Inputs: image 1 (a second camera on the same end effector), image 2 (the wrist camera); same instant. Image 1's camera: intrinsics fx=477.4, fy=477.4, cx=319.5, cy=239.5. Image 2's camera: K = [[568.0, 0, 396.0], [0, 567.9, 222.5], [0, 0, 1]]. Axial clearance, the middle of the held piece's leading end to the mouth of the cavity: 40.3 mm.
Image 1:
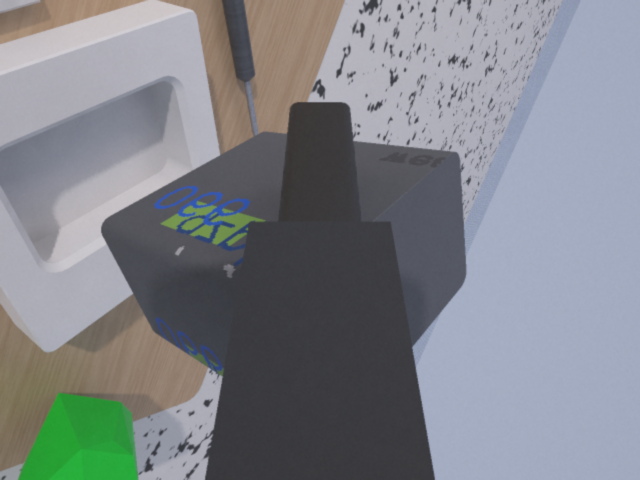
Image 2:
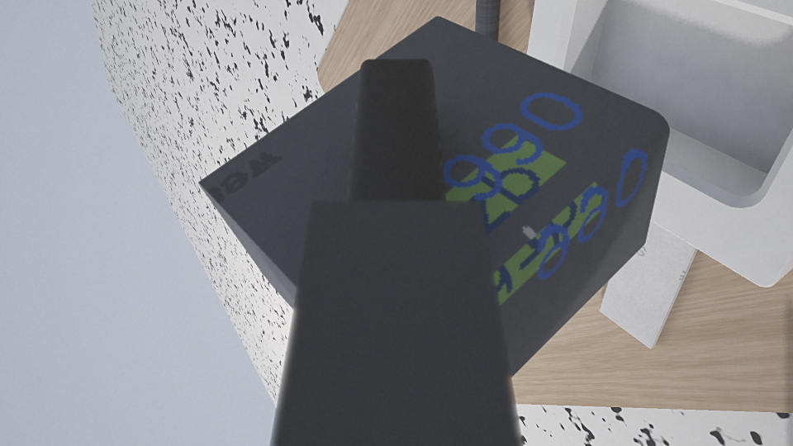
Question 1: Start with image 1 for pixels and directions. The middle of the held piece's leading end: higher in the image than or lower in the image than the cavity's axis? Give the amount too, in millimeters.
0.1 mm lower
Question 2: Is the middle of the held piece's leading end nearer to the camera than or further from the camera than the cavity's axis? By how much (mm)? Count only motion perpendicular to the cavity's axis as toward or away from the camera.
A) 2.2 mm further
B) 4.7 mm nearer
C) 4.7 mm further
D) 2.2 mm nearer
A
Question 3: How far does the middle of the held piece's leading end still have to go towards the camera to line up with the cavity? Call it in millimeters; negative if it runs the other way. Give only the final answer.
+2.2
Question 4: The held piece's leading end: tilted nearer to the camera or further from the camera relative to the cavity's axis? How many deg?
14 degrees further
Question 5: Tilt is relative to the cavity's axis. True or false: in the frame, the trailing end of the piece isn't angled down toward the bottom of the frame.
True
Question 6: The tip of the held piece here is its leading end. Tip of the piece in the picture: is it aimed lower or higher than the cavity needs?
lower
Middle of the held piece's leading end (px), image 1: [216, 228]
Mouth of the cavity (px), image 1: [115, 172]
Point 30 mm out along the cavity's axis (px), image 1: [184, 210]
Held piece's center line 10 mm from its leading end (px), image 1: [240, 236]
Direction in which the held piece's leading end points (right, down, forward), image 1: [-0.74, -0.22, 0.63]
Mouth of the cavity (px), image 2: [660, 80]
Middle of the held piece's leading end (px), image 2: [535, 129]
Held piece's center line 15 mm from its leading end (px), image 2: [481, 174]
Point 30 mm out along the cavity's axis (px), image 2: [573, 123]
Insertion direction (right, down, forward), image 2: [0.80, -0.40, 0.45]
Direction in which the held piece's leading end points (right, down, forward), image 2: [0.74, -0.61, 0.28]
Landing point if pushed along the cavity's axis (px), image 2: [658, 71]
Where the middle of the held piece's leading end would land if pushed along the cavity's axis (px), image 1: [120, 175]
